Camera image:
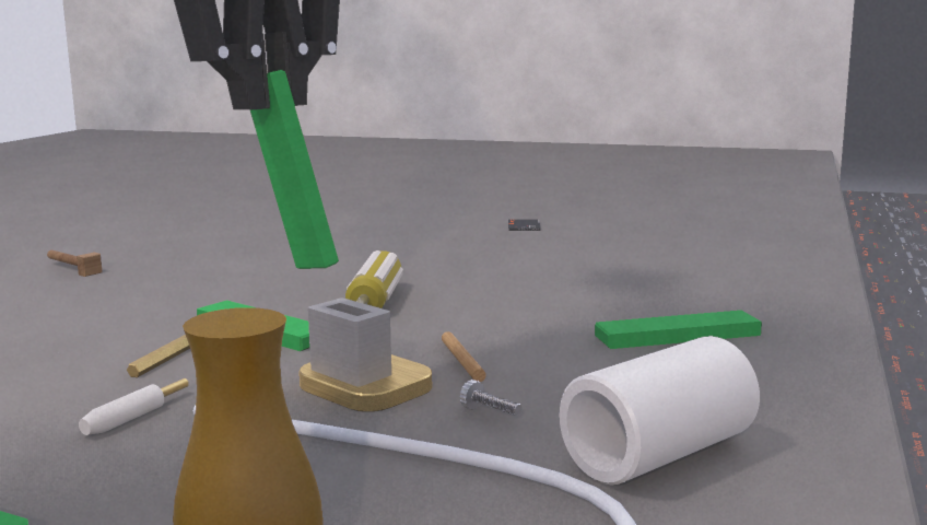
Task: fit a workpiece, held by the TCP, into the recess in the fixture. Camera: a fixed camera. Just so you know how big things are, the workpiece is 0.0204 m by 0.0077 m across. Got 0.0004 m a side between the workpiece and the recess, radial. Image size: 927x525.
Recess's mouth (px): (348, 309)
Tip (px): (317, 266)
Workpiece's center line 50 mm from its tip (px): (284, 152)
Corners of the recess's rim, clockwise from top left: (325, 306), (340, 302), (372, 311), (357, 316)
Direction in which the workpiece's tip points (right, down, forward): [0.24, 0.95, 0.21]
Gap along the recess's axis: 20 mm
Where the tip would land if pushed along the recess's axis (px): (320, 311)
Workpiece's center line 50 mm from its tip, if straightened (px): (312, 148)

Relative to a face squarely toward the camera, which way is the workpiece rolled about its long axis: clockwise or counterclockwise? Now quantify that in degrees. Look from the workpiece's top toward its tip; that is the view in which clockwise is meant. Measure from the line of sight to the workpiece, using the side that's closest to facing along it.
Counterclockwise, 36°

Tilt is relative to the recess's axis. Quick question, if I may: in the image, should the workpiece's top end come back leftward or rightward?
It should come back 13° rightward.

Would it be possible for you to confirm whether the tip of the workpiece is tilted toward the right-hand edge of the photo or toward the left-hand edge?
It is tilted toward the right-hand edge.

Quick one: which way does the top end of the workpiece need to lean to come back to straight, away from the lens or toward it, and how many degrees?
Toward the lens, 3°

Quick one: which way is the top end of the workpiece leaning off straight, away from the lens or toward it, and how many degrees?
Away from the lens, 3°

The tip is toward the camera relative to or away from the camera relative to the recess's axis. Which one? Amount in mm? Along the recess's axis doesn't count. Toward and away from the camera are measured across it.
Toward, 1 mm
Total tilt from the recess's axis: 14°
